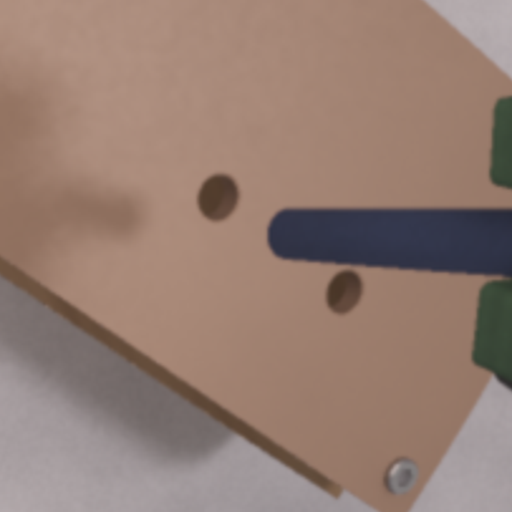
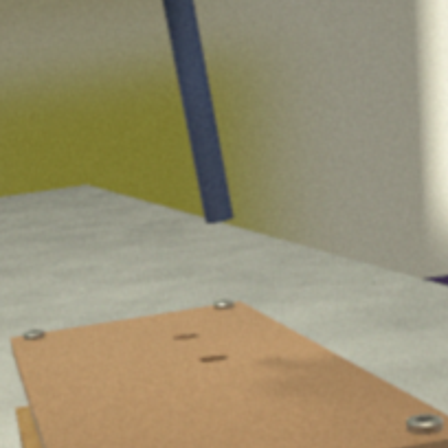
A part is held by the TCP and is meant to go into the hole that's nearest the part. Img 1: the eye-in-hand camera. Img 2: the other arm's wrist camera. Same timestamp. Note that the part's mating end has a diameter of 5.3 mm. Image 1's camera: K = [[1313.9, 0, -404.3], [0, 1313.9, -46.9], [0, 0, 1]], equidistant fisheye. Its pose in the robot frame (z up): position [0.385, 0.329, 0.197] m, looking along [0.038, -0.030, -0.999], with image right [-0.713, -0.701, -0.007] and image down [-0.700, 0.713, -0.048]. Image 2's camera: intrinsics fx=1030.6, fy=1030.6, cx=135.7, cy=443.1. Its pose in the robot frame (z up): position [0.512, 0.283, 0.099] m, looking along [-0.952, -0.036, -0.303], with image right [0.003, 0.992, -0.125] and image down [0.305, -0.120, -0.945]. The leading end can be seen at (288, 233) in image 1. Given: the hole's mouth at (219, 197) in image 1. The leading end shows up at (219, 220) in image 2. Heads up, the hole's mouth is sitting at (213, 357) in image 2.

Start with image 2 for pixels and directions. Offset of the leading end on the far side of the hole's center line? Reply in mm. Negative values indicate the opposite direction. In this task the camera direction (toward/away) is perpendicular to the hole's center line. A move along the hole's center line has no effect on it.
-3.3
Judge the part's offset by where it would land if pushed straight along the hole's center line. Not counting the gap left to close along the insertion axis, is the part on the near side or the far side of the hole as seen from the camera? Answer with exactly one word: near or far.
near
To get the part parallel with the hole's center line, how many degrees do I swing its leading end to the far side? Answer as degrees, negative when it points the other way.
-5
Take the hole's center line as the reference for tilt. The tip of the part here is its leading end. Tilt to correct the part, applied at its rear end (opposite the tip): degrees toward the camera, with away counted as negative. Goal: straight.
-5°
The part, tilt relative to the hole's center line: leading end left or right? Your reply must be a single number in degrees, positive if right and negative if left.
+5
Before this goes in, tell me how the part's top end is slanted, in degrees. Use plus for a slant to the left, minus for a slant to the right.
+5°
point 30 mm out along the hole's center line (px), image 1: (348, 234)
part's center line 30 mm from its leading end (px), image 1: (465, 241)
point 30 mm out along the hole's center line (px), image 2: (196, 200)
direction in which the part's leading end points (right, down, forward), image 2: [0.22, 0.90, 0.37]
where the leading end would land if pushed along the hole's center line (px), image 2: (233, 359)
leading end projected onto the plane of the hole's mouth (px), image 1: (182, 200)
